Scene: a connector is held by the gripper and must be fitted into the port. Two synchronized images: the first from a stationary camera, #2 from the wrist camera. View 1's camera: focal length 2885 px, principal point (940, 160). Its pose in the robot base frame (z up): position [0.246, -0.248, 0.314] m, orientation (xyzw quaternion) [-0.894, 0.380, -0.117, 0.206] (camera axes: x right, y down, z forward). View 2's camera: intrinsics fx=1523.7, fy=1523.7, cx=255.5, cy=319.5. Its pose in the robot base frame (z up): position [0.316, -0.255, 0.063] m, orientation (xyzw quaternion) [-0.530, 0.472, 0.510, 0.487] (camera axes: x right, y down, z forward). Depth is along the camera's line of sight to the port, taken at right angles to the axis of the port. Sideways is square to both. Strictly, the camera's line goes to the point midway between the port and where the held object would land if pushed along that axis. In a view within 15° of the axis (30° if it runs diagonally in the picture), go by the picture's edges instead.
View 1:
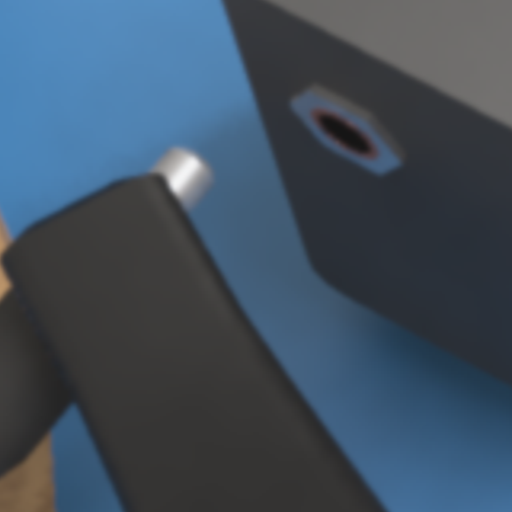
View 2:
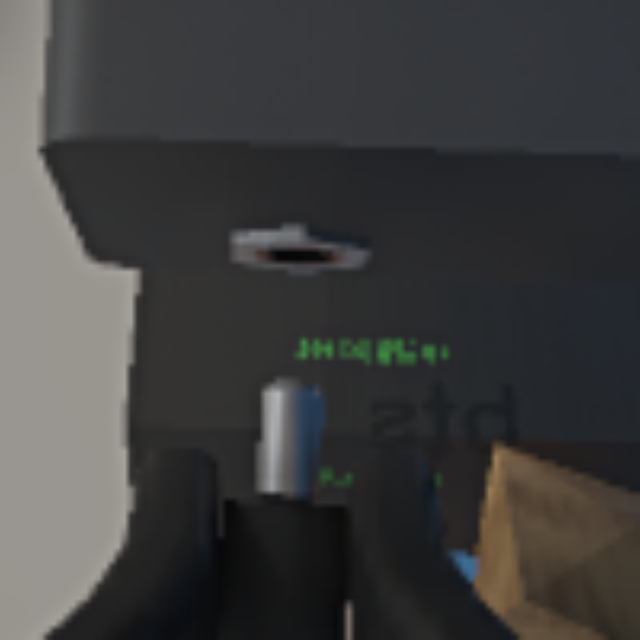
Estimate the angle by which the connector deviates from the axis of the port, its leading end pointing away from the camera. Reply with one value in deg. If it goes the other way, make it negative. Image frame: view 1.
0
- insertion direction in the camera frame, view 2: [0.03, -0.98, 0.17]
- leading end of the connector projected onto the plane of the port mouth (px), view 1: (253, 86)
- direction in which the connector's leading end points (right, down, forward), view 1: [0.51, -0.74, 0.44]
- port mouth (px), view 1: (345, 133)

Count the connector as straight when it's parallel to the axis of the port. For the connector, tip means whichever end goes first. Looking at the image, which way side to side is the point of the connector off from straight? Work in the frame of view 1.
Right
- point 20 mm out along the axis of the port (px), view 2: (293, 489)
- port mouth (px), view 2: (299, 256)
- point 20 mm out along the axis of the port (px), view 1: (227, 293)
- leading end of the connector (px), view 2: (294, 384)
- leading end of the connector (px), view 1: (196, 160)
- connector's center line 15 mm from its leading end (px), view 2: (285, 548)
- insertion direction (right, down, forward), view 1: [0.48, -0.77, 0.42]
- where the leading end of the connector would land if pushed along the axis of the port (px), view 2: (296, 281)
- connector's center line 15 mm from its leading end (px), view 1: (98, 276)
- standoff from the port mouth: 9.6 mm
